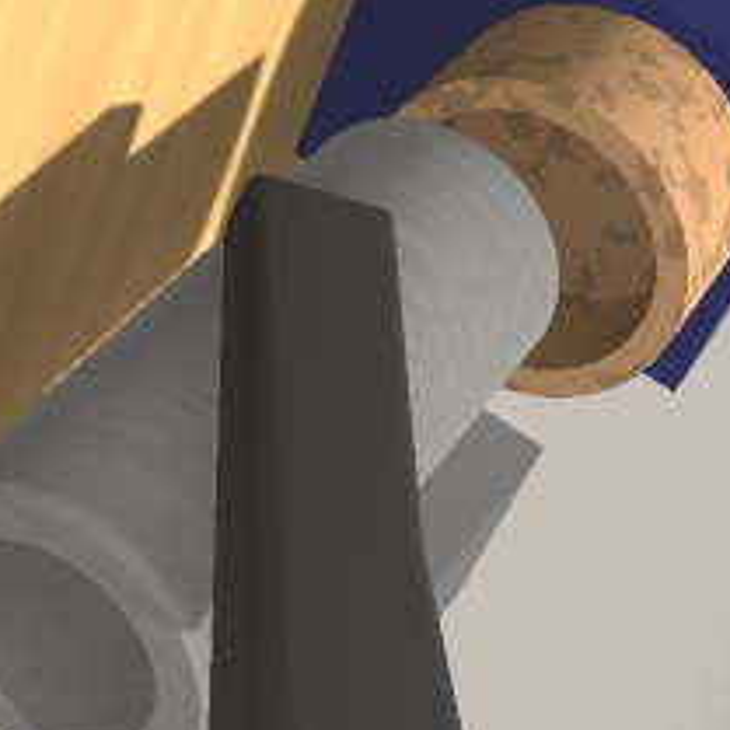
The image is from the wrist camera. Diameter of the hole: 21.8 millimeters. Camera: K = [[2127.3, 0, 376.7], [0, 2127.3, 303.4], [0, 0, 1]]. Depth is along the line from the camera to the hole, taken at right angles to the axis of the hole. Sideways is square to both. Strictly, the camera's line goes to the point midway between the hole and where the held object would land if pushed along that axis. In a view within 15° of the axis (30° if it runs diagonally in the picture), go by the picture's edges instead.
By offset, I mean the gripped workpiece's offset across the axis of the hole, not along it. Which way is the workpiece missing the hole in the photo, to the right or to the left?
It's missing it to the left.
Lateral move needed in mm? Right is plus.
4.8 mm
